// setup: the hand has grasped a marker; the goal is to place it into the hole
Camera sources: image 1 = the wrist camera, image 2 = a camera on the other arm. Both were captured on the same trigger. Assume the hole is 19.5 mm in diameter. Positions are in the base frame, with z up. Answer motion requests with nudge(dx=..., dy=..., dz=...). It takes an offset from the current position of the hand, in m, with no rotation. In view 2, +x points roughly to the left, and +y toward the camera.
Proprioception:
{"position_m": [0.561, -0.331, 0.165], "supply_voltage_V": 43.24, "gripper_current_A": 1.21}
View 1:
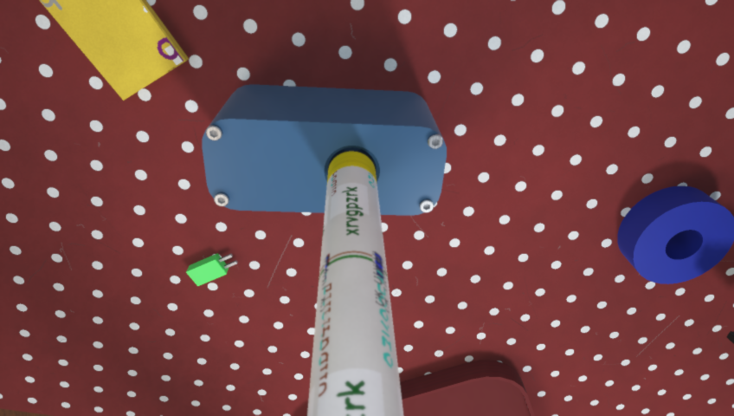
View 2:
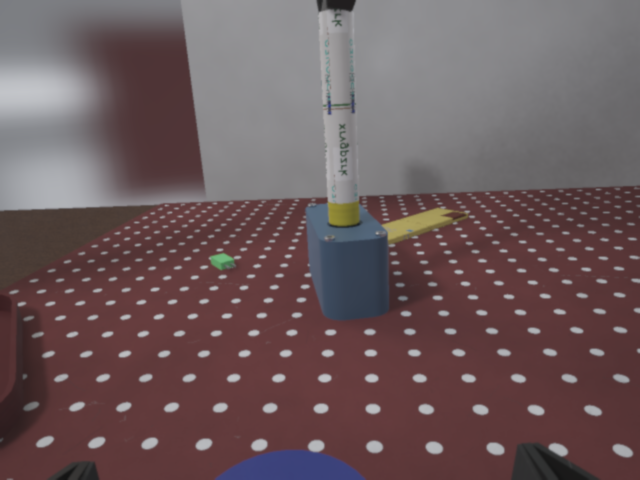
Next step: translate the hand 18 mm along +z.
nudge(dx=0.000, dy=0.000, dz=0.018)
